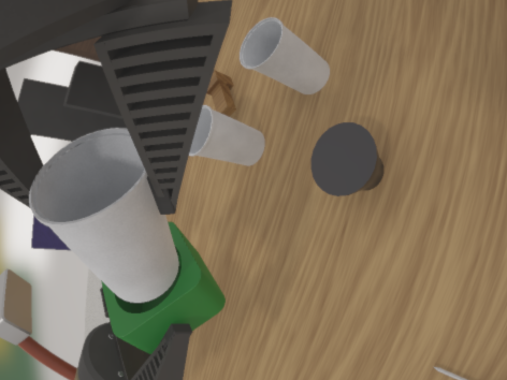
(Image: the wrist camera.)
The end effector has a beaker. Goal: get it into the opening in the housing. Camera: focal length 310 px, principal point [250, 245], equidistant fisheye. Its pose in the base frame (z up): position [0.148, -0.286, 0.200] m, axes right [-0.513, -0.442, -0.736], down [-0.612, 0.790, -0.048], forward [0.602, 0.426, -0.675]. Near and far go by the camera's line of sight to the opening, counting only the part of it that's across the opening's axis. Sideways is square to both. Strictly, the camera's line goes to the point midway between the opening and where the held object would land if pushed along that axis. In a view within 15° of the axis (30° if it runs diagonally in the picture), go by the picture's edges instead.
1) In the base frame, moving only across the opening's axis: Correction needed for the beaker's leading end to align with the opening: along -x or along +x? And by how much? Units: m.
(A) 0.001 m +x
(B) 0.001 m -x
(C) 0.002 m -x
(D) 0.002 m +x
D
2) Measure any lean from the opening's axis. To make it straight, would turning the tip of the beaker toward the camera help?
Yes
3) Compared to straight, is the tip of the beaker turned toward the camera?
No
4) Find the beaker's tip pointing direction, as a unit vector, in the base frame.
[0.15, 0.78, -0.60]
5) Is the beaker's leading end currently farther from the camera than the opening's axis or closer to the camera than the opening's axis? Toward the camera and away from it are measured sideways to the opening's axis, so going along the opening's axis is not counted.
Closer
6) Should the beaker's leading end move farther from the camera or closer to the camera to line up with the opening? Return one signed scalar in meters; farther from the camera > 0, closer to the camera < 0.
0.003
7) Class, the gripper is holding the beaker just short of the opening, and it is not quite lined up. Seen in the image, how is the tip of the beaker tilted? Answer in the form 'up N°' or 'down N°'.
down 9°
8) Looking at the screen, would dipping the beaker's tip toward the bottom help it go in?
No
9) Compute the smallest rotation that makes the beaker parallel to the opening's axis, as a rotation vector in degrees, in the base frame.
[-14, 9, 8]
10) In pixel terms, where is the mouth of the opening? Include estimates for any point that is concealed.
[145, 275]
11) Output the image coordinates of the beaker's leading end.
[142, 268]
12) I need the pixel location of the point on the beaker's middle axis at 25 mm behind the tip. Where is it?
[126, 242]
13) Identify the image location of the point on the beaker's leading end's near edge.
[165, 290]
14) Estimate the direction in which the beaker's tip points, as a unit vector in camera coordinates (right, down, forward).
[0.02, 0.56, 0.83]
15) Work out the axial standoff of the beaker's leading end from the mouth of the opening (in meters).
0.008
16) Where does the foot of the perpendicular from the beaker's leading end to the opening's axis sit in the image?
[137, 268]
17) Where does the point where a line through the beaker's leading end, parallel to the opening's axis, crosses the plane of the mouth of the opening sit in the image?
[150, 275]
